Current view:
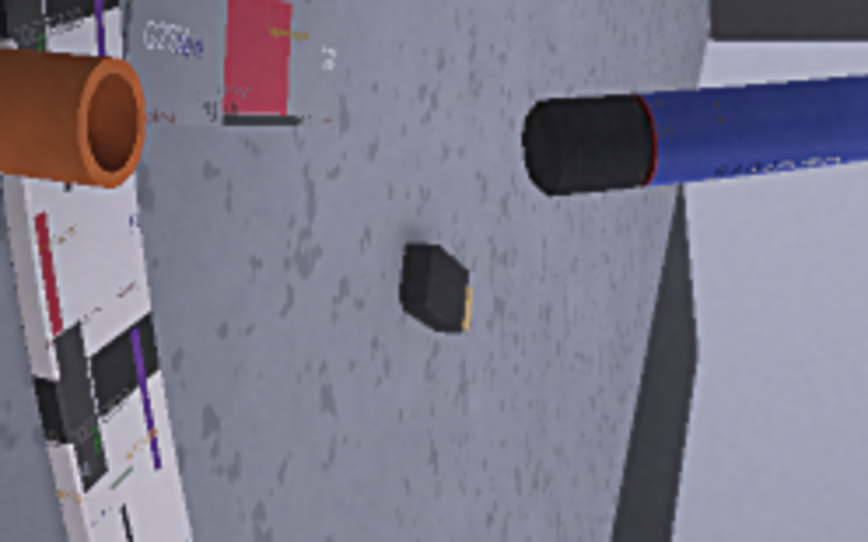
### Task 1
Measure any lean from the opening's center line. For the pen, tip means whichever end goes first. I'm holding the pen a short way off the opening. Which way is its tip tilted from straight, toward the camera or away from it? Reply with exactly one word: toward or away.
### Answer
toward
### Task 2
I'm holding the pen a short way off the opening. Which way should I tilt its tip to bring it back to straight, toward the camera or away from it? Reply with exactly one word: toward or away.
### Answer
away
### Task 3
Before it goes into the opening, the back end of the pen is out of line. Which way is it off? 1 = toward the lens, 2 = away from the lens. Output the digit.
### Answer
2
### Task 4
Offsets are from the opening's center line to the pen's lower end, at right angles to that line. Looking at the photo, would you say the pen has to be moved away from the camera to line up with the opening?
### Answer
No
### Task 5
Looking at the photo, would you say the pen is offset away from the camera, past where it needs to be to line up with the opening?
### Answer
Yes
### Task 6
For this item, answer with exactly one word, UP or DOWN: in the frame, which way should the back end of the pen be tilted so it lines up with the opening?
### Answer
DOWN
